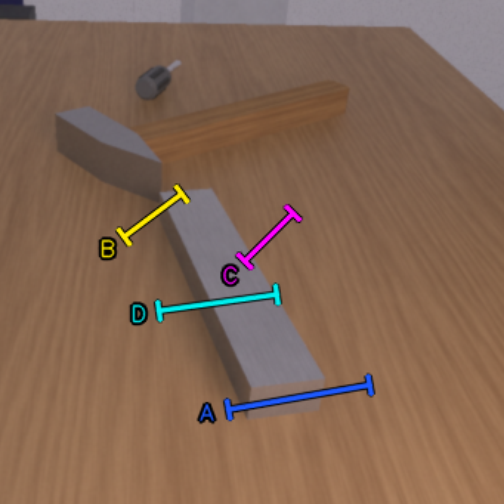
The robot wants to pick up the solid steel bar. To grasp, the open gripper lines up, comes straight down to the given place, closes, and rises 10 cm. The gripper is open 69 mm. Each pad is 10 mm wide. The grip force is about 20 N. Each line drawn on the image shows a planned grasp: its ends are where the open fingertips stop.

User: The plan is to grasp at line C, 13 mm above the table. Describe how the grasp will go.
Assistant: A finger hits the solid steel bar on the way in.
